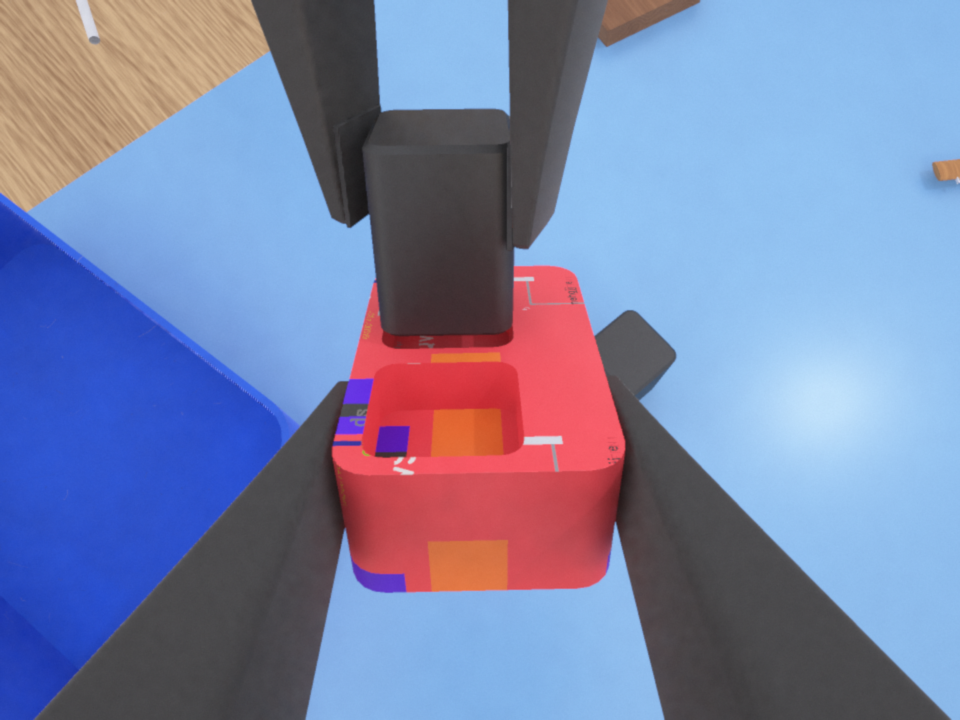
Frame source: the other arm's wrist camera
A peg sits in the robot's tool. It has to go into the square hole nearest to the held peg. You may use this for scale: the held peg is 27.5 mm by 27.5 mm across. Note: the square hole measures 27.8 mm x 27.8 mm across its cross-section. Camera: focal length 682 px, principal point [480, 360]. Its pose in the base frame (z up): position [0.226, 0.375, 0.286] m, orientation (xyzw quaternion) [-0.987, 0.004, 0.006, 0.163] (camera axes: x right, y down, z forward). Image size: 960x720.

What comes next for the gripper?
It's lined up and straight, so slide it straight in.
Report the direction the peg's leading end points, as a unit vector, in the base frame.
[-0.01, -0.61, -0.79]
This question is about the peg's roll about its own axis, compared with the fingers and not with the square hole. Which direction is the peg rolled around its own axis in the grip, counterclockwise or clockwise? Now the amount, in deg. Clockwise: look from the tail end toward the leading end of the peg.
Counterclockwise, 22°
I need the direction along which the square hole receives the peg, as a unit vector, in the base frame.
[0.00, -0.61, -0.79]
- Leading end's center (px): [448, 305]
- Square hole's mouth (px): [448, 314]
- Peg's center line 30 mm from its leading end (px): [442, 171]
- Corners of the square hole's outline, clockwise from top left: [391, 286], [508, 284], [514, 346], [379, 349]
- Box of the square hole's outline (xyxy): [379, 284, 514, 349]
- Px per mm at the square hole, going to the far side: 2.2
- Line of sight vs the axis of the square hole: 60°
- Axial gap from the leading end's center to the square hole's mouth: 2 mm
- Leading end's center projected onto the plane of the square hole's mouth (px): [448, 314]
